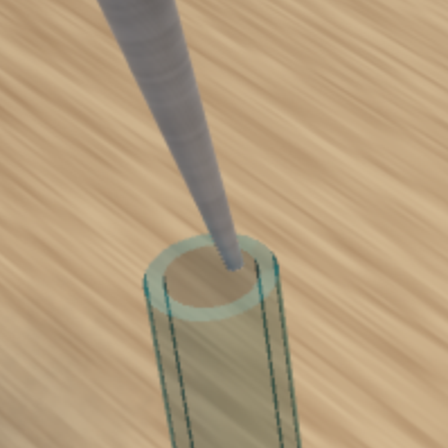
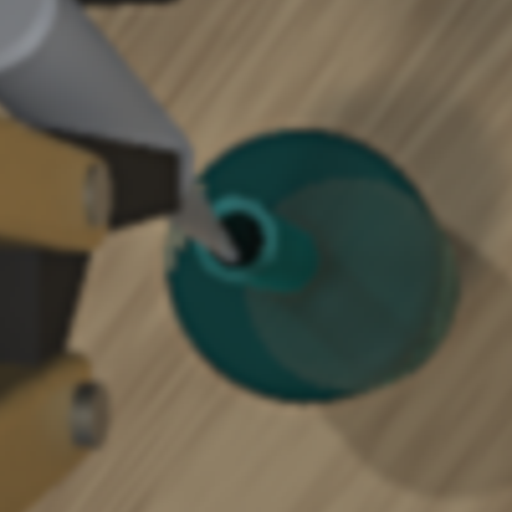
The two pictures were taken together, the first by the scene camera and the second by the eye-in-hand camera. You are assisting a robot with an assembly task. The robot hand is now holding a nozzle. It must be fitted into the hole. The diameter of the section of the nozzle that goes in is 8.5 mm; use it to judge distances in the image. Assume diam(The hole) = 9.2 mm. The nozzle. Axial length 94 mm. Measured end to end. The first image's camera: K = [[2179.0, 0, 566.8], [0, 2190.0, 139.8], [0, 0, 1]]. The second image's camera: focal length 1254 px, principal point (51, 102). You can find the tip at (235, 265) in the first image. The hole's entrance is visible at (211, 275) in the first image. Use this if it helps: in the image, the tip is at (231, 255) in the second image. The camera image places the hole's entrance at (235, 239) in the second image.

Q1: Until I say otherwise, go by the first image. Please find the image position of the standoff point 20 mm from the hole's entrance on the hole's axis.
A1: (185, 105)
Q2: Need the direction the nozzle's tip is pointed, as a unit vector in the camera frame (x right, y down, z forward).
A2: [0.19, 0.78, 0.59]
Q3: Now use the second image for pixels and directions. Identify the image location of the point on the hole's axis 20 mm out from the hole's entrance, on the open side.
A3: (206, 228)
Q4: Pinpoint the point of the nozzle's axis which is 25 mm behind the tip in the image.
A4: (189, 212)
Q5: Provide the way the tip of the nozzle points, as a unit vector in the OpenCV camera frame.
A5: [0.35, 0.34, 0.87]
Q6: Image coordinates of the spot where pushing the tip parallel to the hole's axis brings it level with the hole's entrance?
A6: (234, 256)
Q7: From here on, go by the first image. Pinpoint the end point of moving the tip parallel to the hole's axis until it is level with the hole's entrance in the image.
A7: (237, 279)
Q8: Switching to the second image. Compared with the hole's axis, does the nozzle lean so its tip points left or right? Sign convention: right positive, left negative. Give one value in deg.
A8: 1
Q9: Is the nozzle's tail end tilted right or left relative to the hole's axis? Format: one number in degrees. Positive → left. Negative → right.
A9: 1
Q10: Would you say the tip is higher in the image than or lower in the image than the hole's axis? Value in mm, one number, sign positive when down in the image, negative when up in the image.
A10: 2.6
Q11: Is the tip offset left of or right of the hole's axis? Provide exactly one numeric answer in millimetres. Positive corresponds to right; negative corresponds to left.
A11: -0.3
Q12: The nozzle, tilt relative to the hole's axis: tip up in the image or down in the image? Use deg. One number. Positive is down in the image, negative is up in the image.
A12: 10
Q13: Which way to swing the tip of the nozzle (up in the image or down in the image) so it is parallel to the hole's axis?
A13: up
